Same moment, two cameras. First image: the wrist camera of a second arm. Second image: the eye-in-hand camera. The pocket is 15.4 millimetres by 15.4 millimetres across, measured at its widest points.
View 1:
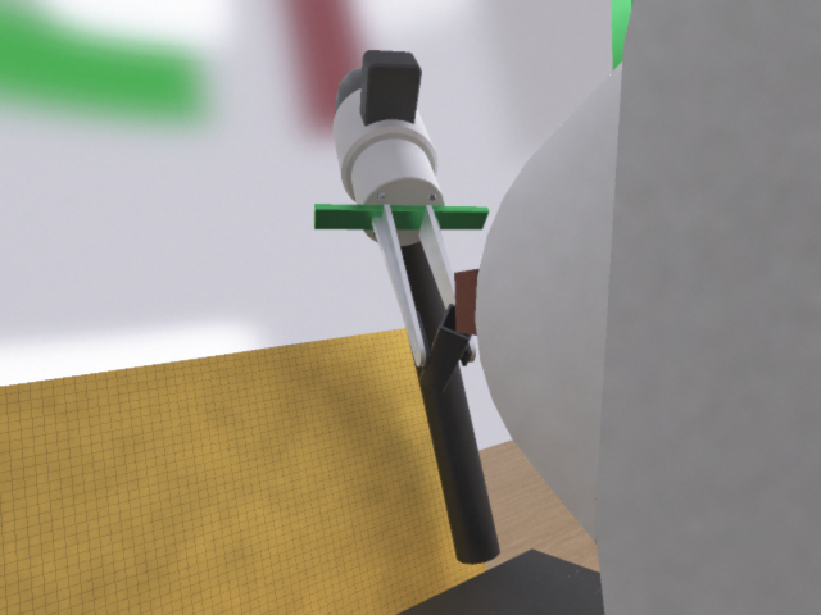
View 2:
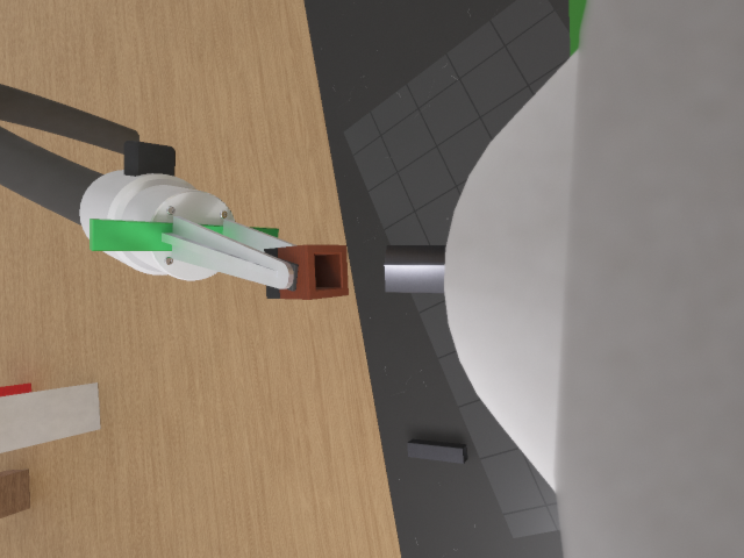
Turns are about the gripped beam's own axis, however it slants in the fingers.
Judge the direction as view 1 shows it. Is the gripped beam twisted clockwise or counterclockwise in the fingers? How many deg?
clockwise, 33°
